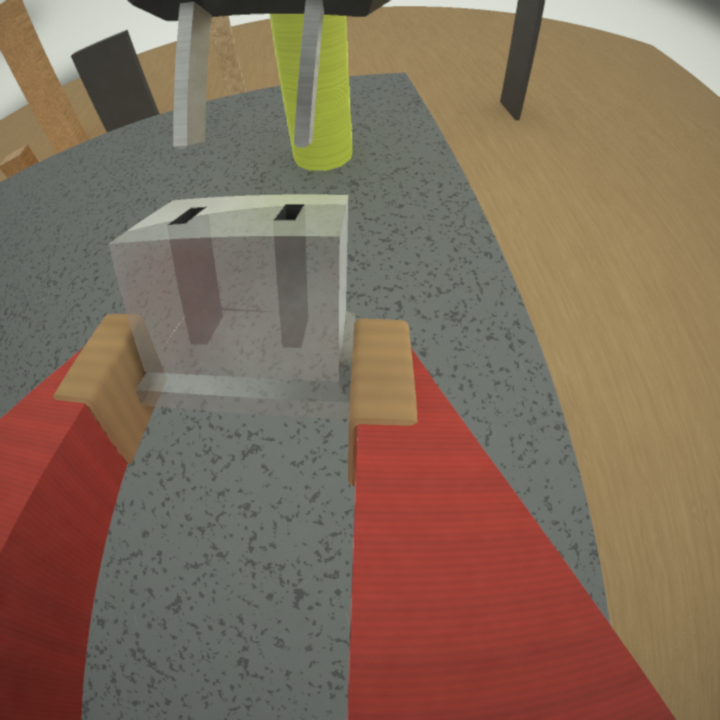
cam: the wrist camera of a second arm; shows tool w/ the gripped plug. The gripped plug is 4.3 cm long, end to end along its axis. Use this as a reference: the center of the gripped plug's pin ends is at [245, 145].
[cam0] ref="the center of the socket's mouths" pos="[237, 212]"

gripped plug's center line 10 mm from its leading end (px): [249, 56]
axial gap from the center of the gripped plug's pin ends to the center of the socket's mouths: 8.1 mm
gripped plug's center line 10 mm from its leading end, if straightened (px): [243, 56]
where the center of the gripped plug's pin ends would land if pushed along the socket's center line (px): [249, 214]
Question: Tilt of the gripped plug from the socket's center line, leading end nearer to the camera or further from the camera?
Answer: nearer
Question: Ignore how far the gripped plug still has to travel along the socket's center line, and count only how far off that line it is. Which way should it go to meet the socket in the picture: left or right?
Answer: Left
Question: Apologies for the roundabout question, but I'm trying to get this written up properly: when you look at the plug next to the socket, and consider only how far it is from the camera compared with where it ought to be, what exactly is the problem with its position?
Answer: It's too close to the camera
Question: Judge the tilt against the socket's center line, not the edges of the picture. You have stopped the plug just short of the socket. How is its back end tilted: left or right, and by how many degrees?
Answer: Right, 4°
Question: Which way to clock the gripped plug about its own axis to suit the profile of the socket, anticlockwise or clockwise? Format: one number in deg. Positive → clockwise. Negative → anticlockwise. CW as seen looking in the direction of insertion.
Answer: 4
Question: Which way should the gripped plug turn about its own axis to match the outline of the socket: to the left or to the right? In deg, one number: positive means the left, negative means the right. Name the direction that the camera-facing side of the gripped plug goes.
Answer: 4
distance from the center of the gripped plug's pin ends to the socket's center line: 1.9 mm
